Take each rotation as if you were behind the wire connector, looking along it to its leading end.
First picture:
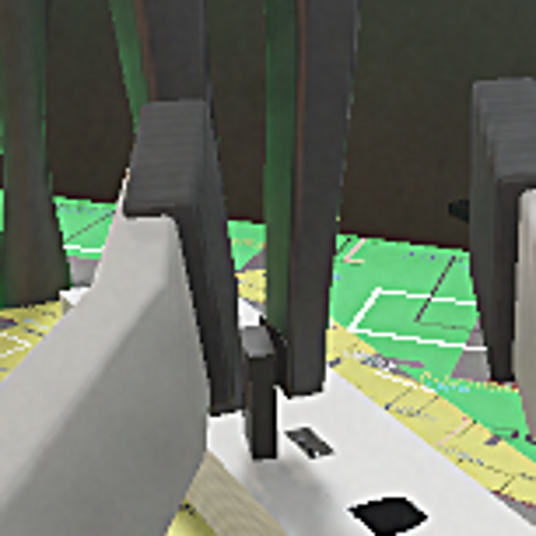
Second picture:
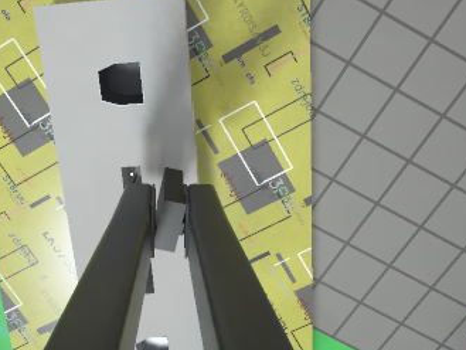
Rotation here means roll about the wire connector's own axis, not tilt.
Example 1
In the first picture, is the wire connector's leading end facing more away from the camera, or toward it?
Away
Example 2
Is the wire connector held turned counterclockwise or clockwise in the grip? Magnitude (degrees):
Clockwise, 12 degrees
